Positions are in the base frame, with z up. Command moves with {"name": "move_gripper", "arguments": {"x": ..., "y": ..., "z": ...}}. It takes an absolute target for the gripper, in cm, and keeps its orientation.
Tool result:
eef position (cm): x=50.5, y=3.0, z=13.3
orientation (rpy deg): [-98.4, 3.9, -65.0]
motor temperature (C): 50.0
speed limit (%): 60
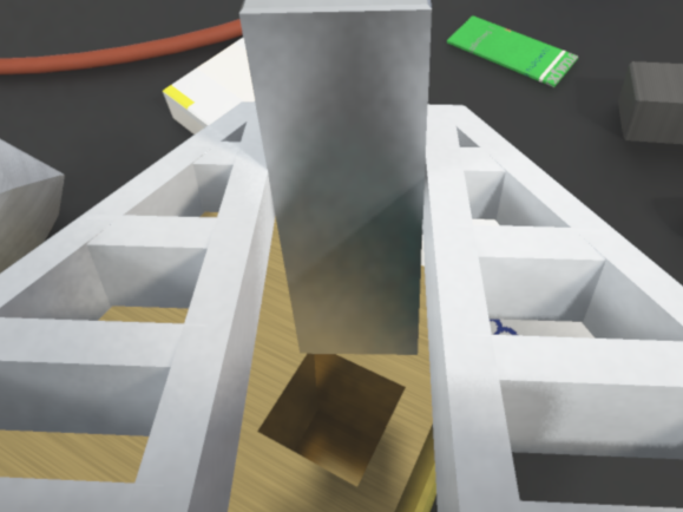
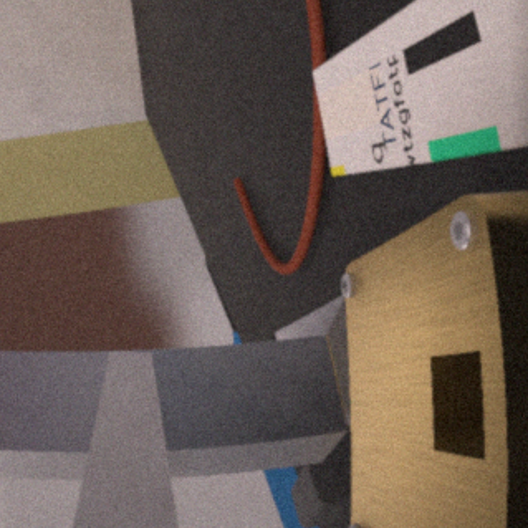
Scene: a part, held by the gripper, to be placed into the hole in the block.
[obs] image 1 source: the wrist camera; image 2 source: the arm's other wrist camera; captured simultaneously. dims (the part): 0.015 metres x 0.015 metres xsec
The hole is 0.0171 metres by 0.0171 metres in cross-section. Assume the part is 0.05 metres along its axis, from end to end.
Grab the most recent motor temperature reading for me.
50.0 C
